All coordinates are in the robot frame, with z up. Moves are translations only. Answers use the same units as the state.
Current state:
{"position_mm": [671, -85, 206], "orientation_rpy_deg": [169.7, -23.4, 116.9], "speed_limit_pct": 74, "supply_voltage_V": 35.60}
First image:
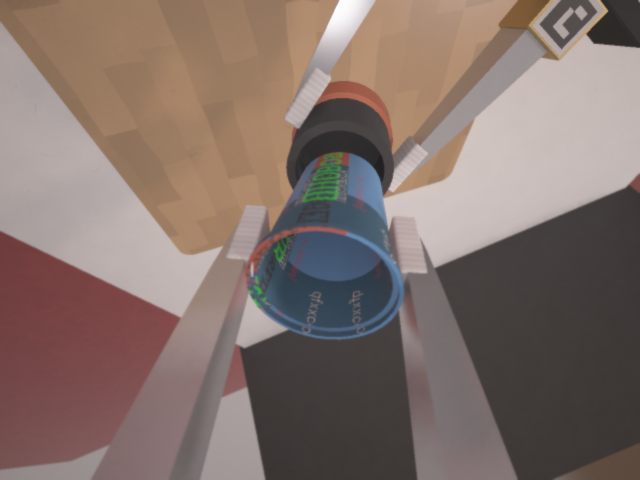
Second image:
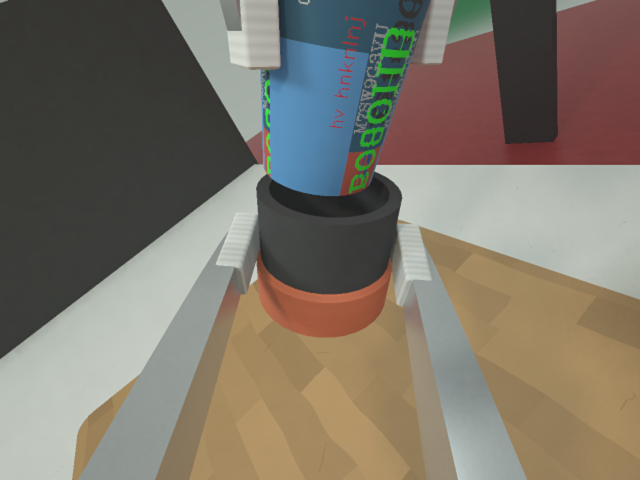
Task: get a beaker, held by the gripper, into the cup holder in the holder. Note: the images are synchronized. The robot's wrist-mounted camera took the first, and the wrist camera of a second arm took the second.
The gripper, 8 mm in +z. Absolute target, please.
[671, -85, 214]
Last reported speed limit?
74%
